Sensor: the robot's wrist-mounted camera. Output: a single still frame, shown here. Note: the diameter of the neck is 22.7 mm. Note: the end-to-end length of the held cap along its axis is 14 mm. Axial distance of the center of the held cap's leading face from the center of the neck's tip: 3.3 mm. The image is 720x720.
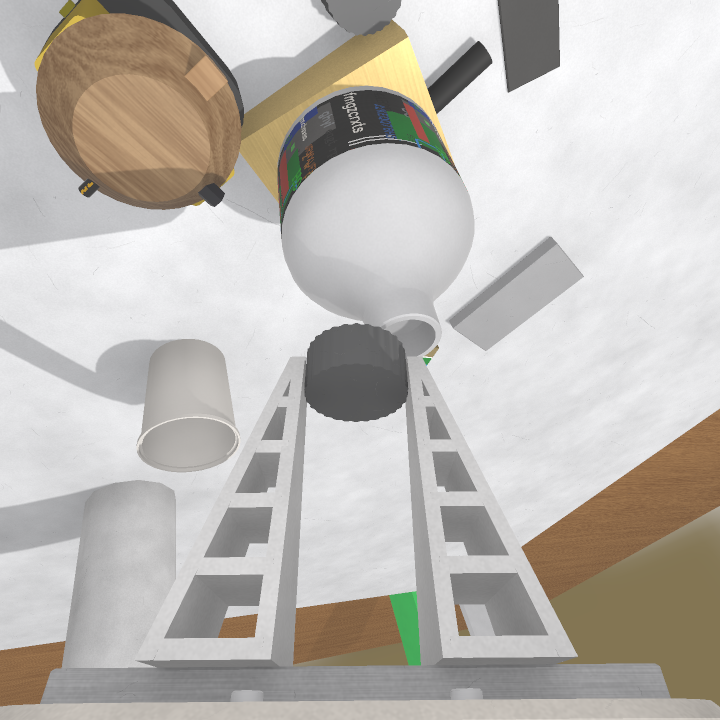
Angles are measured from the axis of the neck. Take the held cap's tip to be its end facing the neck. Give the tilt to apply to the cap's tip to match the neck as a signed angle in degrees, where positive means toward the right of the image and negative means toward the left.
-7.7°
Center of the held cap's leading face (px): (356, 356)
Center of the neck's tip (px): (405, 340)
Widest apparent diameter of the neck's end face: 72 px
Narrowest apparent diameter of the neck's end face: 45 px
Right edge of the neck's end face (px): (440, 332)
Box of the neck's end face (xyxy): [370, 315, 440, 363]
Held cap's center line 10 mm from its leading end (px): (356, 383)
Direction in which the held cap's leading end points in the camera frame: [-0.01, -0.79, 0.62]
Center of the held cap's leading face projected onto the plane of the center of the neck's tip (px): (354, 348)
